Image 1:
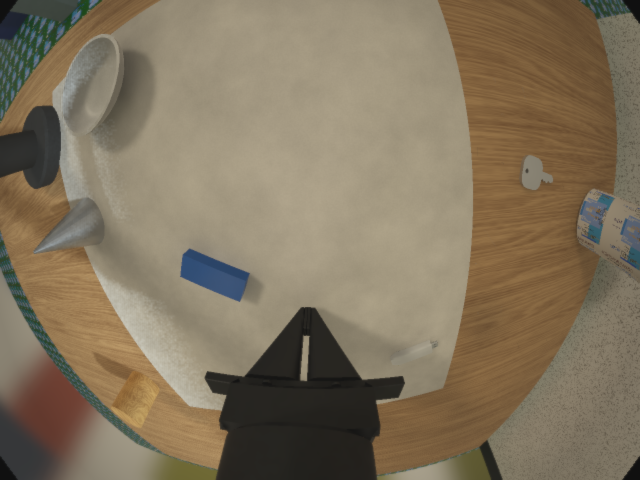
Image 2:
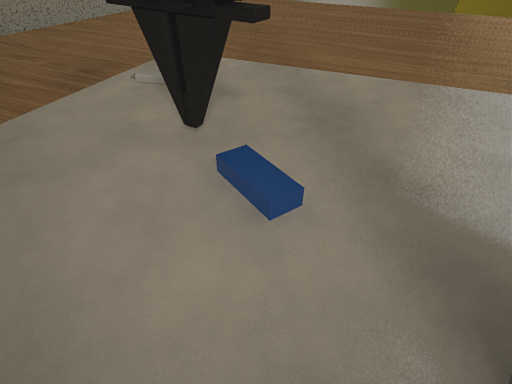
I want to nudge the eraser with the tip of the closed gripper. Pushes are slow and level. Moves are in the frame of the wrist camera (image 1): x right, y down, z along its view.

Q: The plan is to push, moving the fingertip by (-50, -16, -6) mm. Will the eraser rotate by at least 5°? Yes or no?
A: No

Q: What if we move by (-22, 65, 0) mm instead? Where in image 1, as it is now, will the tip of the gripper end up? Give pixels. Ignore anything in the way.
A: (282, 381)
